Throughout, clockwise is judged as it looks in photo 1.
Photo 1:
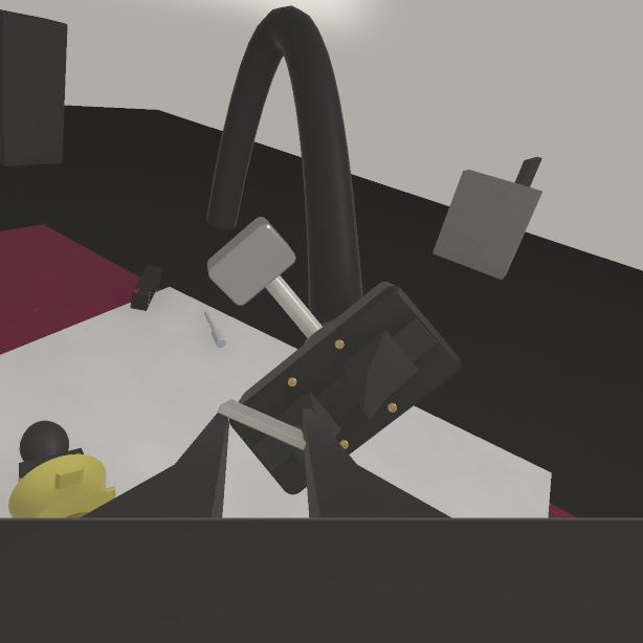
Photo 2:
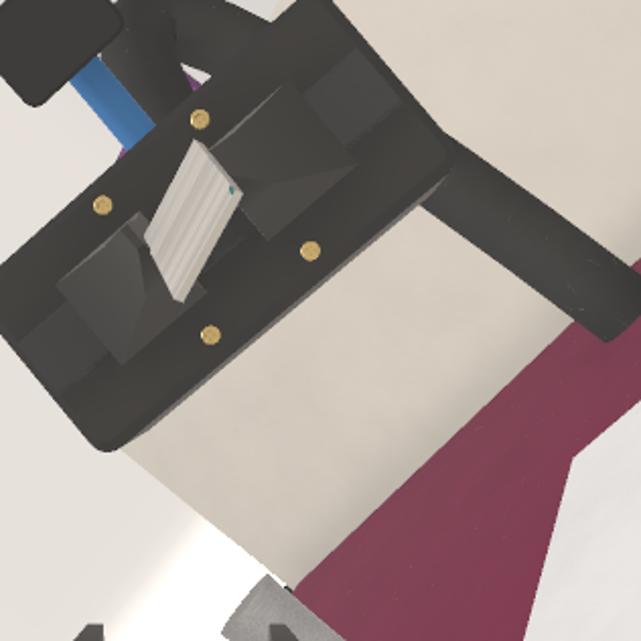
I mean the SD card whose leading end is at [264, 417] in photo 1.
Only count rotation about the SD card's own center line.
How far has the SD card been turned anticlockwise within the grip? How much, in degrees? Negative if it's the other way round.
-23
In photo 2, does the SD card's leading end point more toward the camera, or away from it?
Toward
